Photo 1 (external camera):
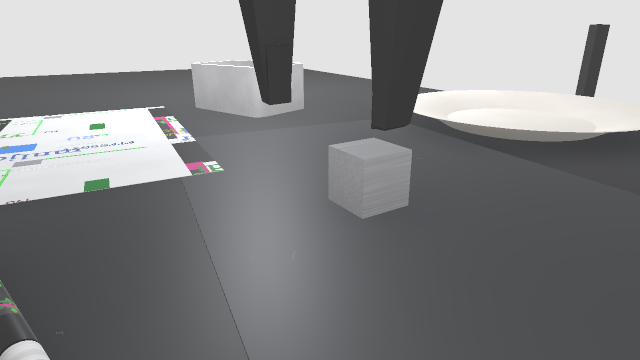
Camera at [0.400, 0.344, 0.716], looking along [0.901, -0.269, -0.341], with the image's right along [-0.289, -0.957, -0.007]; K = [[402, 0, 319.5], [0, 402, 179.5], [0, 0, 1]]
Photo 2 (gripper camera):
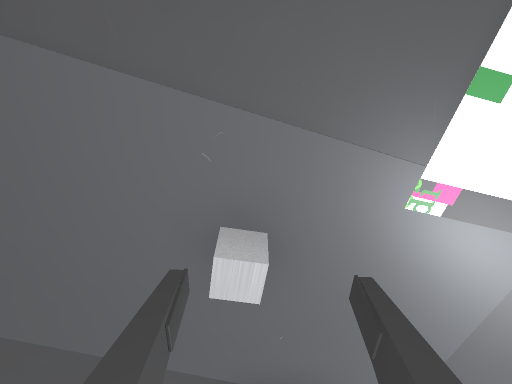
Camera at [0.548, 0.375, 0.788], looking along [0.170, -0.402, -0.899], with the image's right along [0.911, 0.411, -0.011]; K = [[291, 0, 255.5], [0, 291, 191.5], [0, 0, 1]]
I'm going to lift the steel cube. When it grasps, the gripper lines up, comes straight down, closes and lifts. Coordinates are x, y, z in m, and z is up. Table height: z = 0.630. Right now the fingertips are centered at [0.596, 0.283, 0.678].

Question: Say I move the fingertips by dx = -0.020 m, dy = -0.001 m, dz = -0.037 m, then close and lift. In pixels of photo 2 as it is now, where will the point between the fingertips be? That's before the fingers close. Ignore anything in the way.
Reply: [237, 229]

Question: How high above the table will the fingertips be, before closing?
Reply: 0.011 m

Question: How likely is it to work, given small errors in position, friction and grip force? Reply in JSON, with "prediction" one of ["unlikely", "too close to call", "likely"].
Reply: {"prediction": "too close to call"}

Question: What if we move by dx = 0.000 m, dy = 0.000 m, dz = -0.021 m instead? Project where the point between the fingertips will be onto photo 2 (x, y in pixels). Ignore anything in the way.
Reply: [269, 256]

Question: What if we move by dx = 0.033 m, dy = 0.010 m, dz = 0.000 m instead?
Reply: [338, 291]
